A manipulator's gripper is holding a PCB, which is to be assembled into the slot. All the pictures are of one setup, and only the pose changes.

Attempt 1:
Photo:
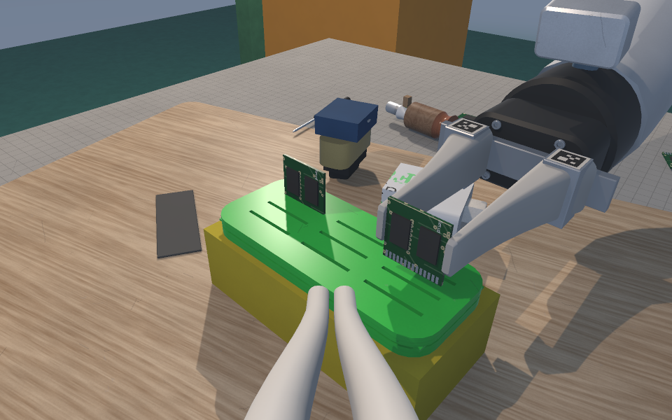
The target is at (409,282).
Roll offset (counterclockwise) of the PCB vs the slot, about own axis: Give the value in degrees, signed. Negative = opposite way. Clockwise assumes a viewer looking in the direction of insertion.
0.0
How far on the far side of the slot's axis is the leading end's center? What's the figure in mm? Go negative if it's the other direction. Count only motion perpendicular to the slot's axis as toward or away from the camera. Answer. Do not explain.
0
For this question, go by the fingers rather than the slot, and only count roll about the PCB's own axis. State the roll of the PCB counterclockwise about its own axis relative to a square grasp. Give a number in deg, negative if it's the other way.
0.0
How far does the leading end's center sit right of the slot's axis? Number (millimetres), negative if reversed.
0

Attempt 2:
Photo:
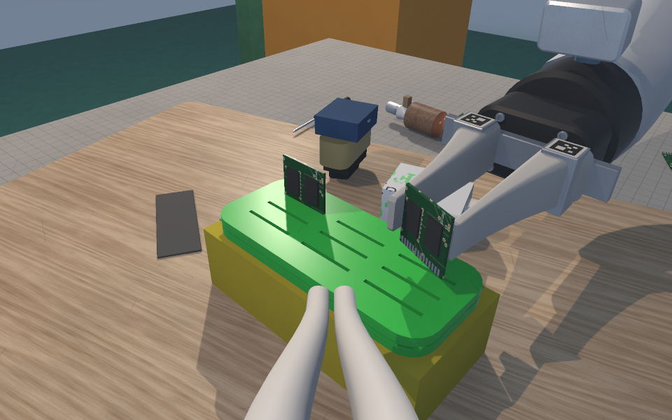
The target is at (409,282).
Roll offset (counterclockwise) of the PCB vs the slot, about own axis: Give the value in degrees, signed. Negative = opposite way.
-19.2
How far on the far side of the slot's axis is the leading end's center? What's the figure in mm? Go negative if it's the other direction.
+6
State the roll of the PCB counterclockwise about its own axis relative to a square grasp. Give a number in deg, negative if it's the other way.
-19.2
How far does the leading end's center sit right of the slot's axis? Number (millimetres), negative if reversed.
+3

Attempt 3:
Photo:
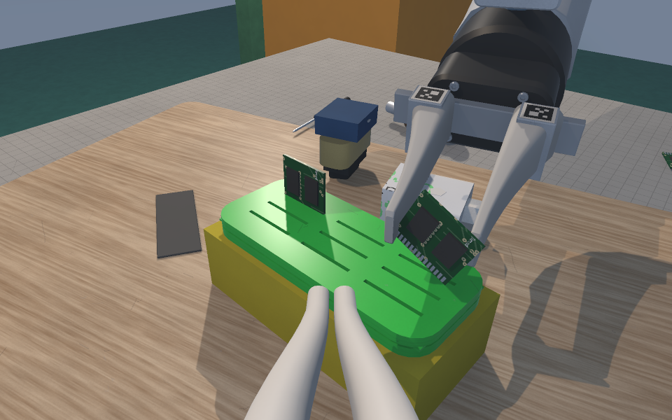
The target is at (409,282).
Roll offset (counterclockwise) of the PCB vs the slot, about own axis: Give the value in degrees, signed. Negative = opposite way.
+0.8
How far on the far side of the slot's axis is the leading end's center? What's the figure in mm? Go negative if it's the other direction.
-3
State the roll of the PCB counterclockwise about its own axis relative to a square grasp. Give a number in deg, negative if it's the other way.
-19.8
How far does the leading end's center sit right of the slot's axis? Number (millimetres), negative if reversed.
+2

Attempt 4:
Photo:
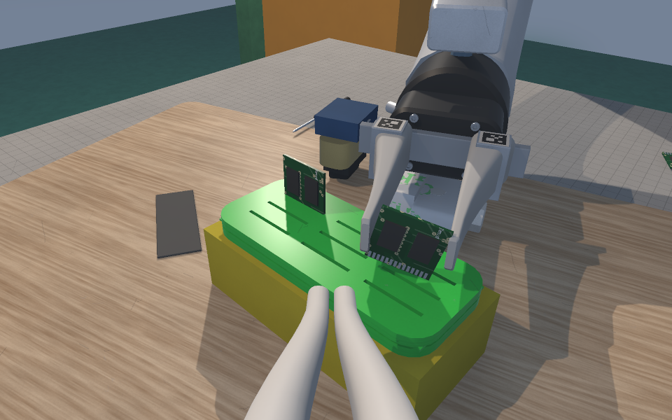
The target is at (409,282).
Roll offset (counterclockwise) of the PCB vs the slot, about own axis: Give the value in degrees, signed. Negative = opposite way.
+24.6
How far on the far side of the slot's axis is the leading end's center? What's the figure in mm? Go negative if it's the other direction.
+4
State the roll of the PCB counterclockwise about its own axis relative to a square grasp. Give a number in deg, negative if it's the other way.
-0.7
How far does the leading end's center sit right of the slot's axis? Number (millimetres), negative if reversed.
-7
